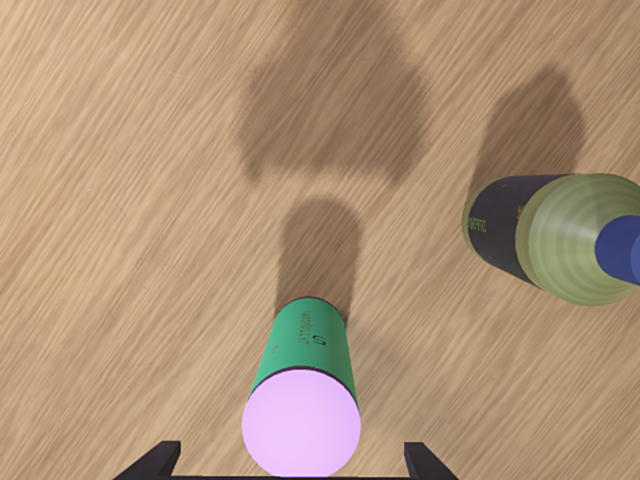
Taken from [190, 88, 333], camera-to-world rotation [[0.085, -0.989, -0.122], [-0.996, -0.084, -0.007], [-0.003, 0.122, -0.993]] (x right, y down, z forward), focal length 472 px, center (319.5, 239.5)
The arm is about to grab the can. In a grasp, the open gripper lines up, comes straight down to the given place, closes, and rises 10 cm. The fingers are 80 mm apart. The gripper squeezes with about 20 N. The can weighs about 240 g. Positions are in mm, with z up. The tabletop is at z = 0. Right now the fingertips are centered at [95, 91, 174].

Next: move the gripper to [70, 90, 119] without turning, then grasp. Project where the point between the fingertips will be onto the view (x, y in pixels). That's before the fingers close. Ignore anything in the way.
[297, 430]

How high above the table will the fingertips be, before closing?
119 mm

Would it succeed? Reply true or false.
true

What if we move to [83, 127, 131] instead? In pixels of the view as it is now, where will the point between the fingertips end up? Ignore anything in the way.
[216, 410]

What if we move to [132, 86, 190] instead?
[312, 365]
